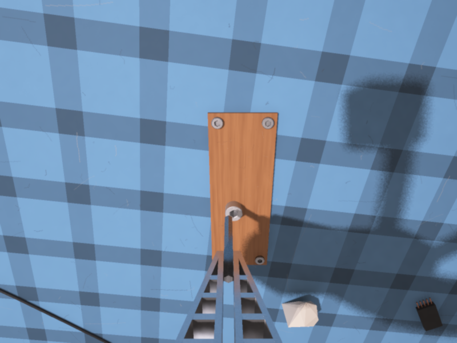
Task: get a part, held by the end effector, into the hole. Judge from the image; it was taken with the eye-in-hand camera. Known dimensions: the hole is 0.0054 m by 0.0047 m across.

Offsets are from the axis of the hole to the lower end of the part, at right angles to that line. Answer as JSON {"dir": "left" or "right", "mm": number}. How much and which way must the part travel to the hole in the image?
{"dir": "right", "mm": 3}

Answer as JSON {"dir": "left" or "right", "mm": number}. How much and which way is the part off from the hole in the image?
{"dir": "left", "mm": 3}

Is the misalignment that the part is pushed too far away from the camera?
No

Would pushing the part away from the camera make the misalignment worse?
No

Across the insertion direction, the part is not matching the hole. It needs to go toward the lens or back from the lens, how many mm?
Back from the lens, 5 mm.
